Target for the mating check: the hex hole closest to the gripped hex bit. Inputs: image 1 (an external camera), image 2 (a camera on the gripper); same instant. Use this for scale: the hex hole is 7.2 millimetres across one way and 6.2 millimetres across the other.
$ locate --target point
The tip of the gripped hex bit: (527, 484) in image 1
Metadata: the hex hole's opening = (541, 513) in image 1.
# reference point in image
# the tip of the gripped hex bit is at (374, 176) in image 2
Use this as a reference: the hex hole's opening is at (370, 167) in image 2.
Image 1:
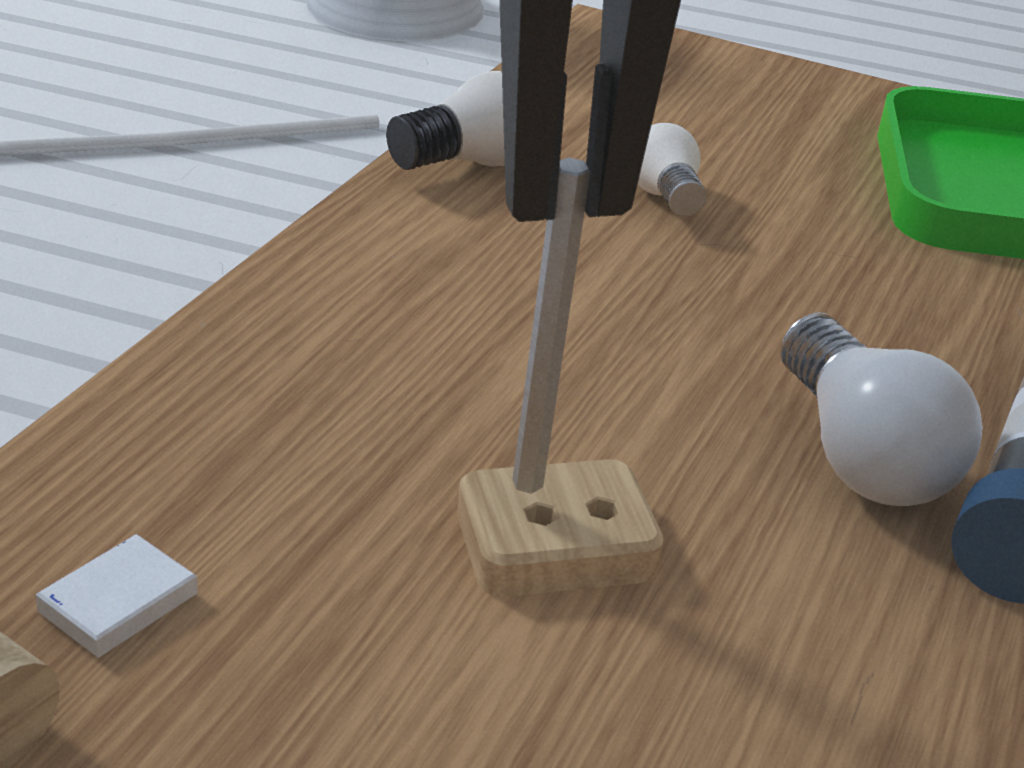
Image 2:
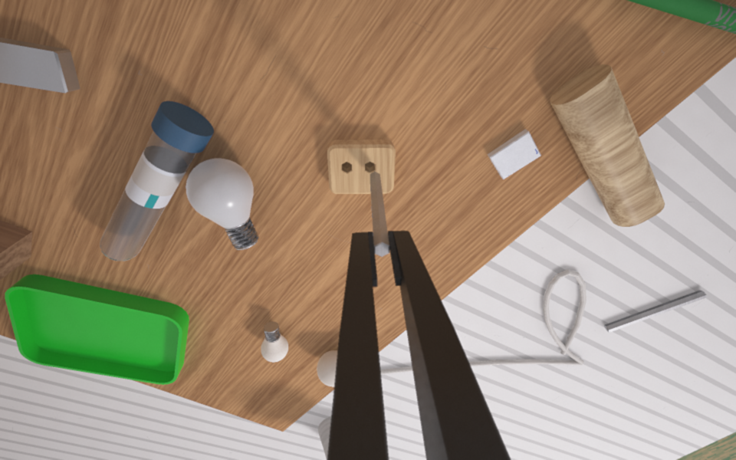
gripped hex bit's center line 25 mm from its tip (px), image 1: (540, 391)
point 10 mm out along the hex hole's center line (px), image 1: (545, 477)
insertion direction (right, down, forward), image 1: [-0.08, 0.82, 0.57]
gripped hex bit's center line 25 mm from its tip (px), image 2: (376, 194)
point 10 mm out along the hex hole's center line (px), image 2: (370, 174)
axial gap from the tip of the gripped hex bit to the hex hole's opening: 5.5 mm
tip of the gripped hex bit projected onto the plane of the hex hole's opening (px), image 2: (374, 172)
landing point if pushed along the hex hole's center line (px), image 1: (525, 504)
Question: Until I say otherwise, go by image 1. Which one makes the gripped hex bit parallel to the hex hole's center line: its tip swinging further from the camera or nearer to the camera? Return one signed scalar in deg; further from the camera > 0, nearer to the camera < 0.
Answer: -2
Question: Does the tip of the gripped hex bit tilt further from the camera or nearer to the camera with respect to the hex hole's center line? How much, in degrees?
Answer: further, 2 degrees
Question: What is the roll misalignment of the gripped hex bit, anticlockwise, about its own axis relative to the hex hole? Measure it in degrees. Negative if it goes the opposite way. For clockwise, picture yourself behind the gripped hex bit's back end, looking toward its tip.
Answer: 1
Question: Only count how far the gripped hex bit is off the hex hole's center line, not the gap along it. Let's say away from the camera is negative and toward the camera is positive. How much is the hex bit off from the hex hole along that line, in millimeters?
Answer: -2.5 mm
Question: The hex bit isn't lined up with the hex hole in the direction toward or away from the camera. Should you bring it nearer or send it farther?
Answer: Nearer
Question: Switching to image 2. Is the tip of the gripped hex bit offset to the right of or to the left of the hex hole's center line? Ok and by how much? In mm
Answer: right, 2.2 mm
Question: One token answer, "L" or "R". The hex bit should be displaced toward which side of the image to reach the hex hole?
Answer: L
